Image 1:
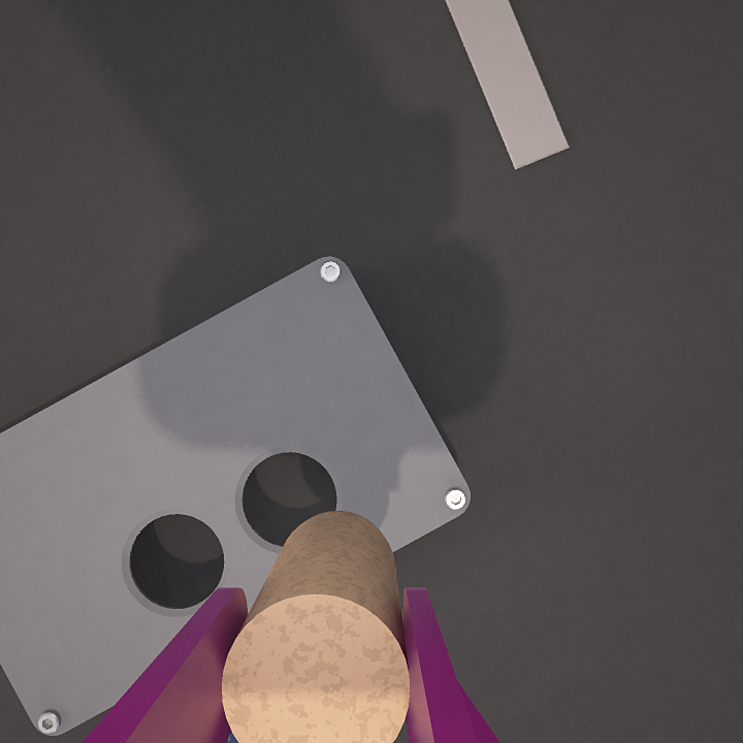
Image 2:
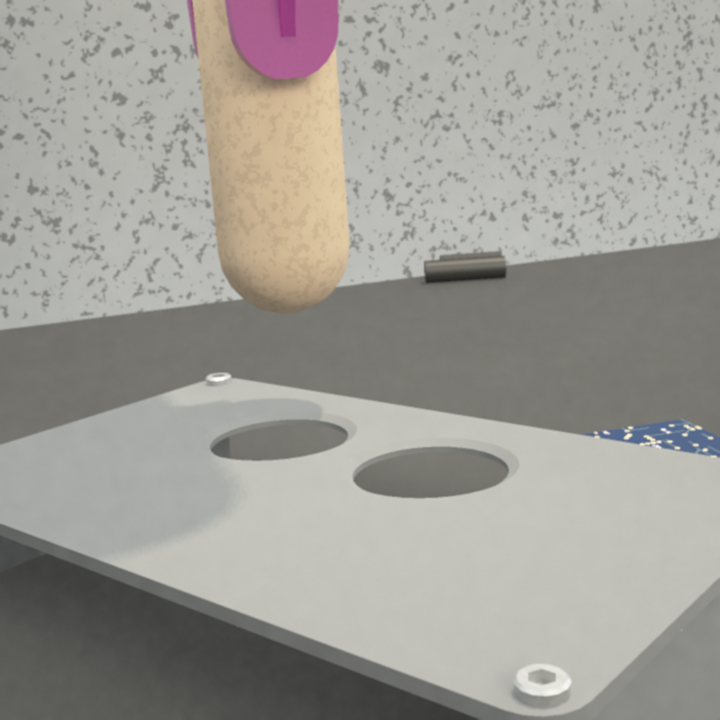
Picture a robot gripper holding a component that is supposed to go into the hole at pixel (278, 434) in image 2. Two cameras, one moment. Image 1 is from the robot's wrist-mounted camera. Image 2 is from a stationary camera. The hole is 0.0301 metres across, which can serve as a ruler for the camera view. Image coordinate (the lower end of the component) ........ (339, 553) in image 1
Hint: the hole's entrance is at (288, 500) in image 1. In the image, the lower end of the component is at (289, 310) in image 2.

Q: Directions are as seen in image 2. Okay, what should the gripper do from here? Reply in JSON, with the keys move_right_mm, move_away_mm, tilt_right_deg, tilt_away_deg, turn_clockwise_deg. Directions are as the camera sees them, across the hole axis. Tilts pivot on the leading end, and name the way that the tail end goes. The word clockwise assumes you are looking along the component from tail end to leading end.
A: {"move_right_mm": -4.7, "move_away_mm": -19.3, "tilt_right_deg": 0, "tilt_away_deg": 0, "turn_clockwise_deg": 0}
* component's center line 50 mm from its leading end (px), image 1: (325, 631)
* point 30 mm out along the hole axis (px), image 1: (273, 524)
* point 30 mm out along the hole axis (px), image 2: (266, 298)
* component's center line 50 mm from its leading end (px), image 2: (270, 86)
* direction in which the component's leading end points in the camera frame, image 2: [0.07, 0.97, 0.24]
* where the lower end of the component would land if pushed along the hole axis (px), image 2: (297, 408)
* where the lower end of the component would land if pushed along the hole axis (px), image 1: (343, 531)

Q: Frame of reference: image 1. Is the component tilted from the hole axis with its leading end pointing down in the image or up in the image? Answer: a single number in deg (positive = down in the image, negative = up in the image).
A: 0

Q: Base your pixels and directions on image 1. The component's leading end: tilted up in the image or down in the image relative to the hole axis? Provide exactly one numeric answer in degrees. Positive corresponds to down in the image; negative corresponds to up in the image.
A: 0
